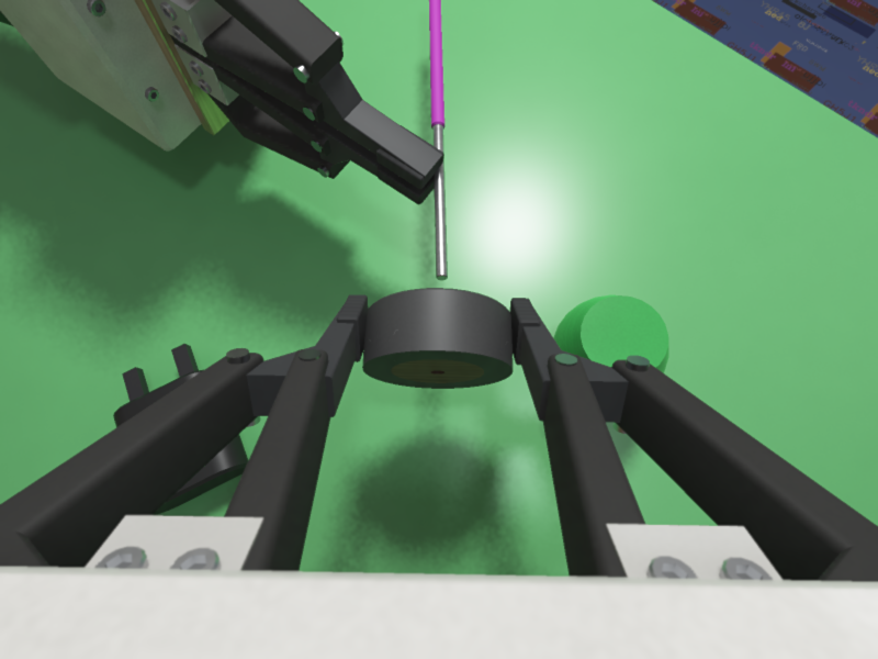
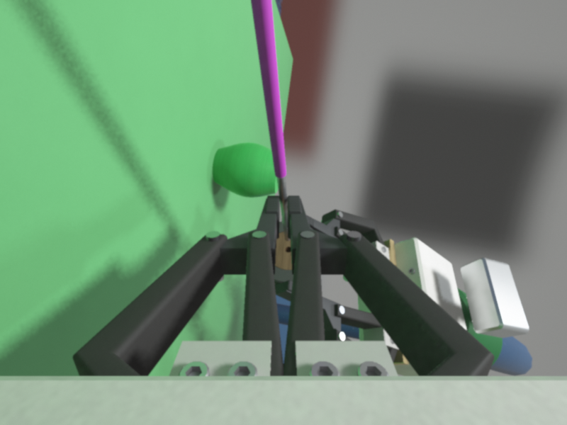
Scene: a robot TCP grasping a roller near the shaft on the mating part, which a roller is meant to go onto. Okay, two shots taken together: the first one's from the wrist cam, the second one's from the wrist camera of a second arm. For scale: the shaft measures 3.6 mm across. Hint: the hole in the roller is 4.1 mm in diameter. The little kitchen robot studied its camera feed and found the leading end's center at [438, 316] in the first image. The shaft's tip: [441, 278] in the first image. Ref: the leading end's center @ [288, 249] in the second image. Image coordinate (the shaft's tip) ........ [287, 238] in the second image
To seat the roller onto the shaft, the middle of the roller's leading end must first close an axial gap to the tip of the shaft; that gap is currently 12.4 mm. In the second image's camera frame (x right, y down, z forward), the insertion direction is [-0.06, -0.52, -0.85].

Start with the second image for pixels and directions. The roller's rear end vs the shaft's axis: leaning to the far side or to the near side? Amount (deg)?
near side, 2°
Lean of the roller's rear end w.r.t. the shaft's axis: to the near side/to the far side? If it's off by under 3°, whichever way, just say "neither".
neither
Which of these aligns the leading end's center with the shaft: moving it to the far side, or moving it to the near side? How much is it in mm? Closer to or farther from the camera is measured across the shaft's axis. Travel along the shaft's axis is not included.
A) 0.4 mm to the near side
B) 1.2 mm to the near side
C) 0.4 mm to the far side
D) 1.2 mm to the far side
D
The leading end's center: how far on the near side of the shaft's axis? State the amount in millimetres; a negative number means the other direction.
1.2
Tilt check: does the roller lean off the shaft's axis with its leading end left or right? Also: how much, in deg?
right, 1°
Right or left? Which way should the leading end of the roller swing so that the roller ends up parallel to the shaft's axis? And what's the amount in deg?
left, 1°
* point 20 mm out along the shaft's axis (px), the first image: [443, 341]
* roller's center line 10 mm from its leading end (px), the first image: [438, 349]
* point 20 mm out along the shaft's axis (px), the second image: [289, 252]
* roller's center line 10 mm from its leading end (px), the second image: [289, 256]
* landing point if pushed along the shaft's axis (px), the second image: [287, 240]
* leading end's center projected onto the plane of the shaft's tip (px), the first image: [437, 278]
